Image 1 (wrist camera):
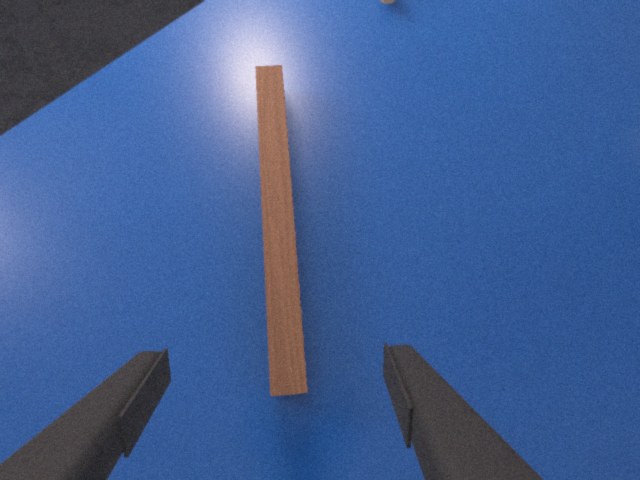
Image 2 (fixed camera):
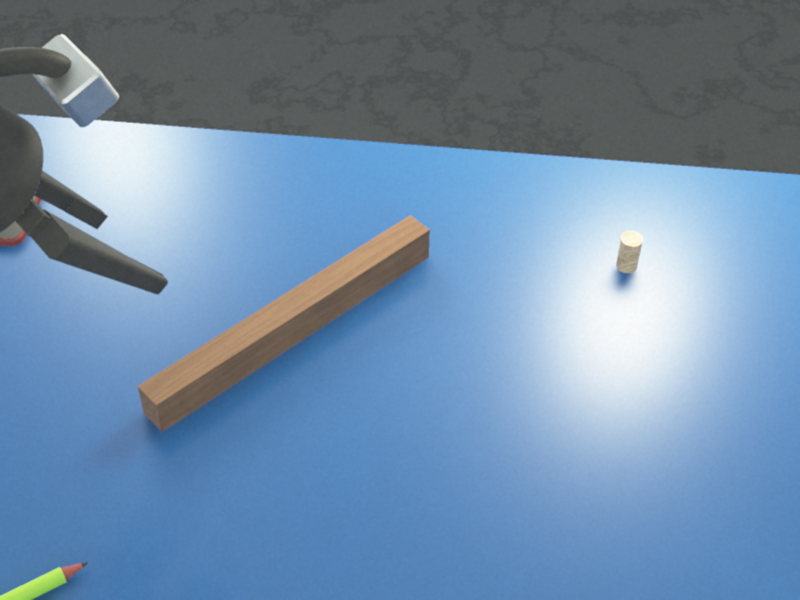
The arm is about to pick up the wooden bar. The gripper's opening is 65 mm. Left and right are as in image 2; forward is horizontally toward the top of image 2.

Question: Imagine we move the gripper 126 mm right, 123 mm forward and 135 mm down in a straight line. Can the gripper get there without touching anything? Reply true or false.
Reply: true
